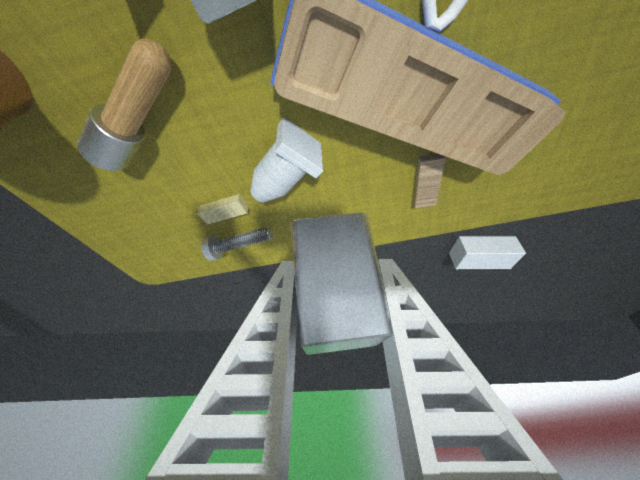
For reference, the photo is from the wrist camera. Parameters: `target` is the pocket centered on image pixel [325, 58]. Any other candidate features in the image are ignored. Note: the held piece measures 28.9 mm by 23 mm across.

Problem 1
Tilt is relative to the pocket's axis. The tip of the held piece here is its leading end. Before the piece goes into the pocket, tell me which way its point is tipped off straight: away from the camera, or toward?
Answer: Toward
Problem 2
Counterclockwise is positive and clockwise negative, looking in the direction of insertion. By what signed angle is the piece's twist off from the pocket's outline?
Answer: +23°
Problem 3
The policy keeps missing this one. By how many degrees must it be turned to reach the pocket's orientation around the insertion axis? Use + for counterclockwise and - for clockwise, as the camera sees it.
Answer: -23°
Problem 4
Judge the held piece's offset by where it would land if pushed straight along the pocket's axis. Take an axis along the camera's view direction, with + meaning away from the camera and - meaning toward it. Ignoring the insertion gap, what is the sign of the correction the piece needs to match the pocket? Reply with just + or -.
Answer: -
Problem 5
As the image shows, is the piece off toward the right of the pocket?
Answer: No
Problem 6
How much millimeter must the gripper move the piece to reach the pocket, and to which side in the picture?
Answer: 5.6 mm to the right
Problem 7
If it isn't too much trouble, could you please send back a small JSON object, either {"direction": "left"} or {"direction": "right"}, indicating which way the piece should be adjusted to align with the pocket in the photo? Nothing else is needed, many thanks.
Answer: {"direction": "right"}
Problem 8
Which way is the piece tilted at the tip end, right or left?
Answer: Left
